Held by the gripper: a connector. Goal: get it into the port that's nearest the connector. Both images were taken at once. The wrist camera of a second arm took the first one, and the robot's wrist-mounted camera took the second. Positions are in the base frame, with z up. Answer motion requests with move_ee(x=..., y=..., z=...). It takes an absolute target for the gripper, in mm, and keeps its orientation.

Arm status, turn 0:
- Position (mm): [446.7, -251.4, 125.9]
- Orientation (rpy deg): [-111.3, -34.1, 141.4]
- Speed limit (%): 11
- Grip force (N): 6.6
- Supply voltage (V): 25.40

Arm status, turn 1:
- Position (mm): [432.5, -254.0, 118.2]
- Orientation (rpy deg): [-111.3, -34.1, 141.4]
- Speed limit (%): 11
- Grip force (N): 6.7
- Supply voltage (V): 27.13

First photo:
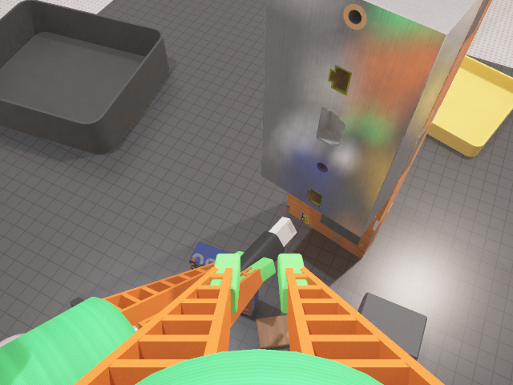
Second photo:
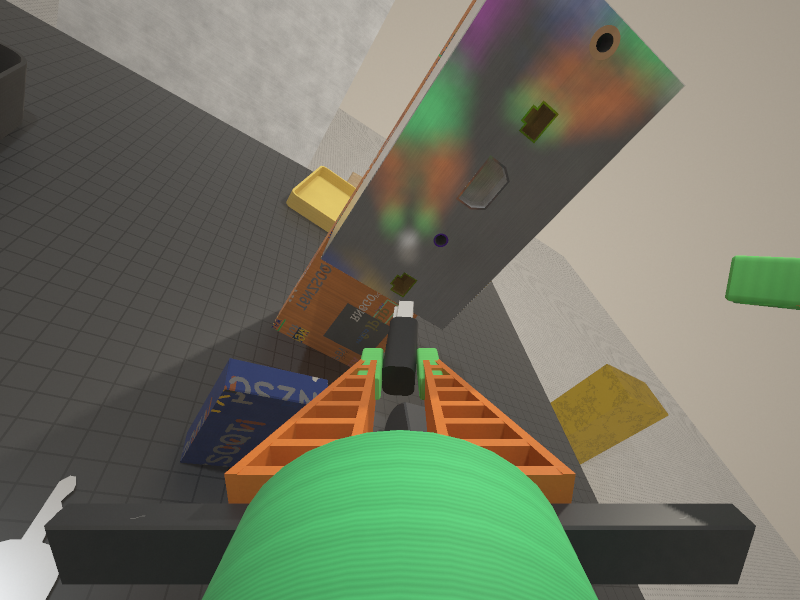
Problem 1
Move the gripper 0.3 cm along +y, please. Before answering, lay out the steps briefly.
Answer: Now at [432.5, -254.0, 118.2]
Move by [0.0, 3.0, 0.0]
x: 432.5 + 0.0 = 432.5
y: -254.0 + 3.0 = -251.0
z: 118.2 + 0.0 = 118.2
Answer: move_ee(x=432.5, y=-251.0, z=118.2)
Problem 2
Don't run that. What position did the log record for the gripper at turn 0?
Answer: [446.7, -251.4, 125.9]
